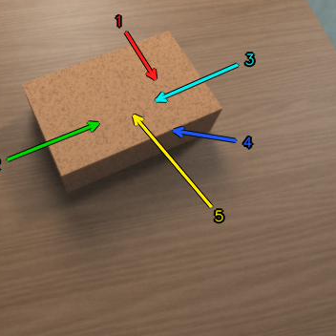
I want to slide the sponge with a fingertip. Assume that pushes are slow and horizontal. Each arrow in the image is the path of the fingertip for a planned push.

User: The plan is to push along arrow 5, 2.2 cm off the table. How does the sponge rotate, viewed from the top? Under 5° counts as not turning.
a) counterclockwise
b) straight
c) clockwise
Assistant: b
